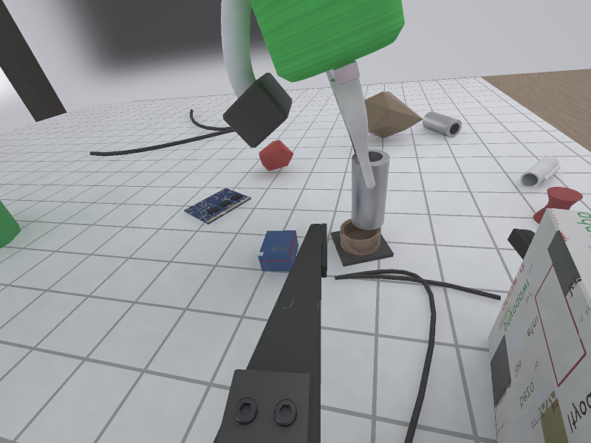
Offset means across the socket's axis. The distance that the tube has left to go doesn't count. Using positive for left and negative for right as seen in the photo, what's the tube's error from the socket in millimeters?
-5.2 mm
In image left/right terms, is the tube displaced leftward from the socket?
No
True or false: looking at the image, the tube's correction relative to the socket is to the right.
False
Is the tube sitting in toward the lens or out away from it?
out
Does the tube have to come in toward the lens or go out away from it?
in
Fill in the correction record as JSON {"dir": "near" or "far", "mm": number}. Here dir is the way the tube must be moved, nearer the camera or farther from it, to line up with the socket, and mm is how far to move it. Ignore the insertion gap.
{"dir": "near", "mm": 3.4}
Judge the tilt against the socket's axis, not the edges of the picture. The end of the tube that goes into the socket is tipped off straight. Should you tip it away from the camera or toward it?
toward
